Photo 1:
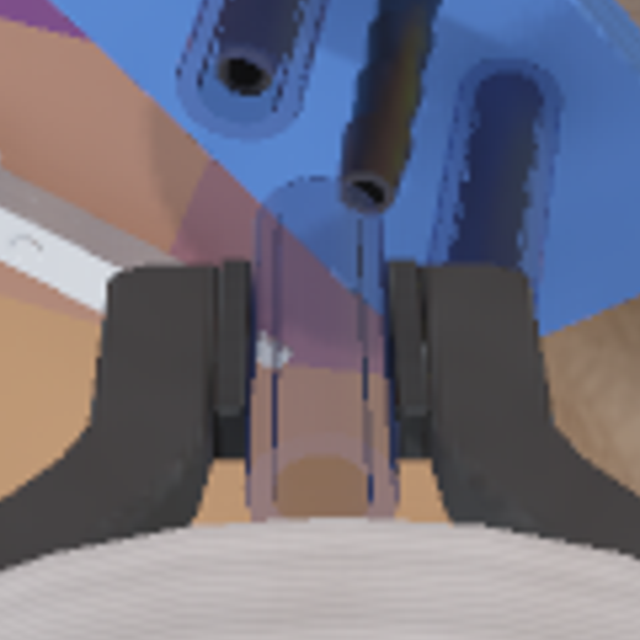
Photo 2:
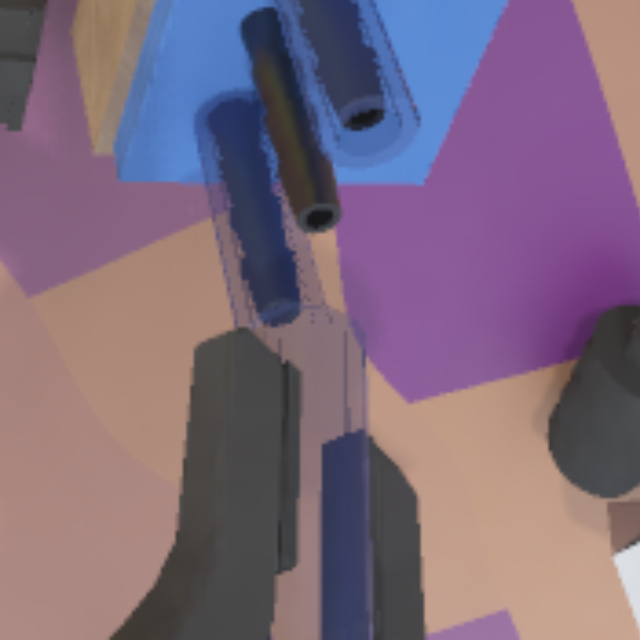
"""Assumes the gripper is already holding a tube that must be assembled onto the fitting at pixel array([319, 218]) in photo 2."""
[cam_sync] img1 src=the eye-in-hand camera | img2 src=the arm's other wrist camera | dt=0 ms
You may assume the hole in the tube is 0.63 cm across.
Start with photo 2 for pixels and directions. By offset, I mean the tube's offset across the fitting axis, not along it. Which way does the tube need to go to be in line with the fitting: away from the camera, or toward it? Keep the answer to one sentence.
It needs to go toward the camera.
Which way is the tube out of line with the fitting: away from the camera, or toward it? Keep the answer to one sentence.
It is out of line away from the camera.
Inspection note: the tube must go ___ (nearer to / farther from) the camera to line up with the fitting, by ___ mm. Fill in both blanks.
Nearer to, 4 mm
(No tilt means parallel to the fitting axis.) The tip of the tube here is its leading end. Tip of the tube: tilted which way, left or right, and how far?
13.5° to the right
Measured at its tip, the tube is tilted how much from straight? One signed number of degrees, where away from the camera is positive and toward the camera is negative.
+5.0°
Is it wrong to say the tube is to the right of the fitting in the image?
Yes
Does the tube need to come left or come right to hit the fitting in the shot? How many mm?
Right, 3 mm
